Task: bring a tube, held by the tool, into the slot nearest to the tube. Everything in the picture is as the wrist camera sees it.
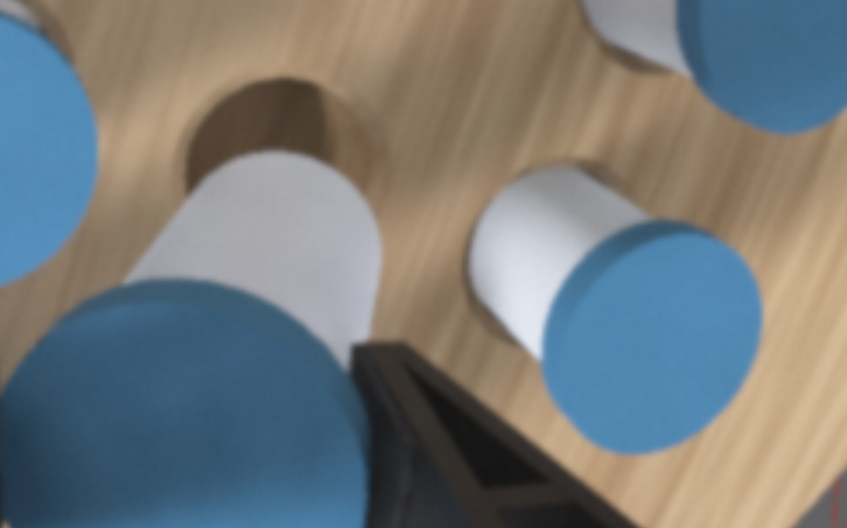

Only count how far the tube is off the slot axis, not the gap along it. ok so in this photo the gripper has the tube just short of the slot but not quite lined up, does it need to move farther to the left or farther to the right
farther to the right

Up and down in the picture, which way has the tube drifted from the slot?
Down

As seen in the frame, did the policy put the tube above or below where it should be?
Below

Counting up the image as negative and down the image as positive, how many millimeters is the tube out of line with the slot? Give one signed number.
+4 mm

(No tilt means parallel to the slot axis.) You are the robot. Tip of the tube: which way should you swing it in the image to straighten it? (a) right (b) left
b
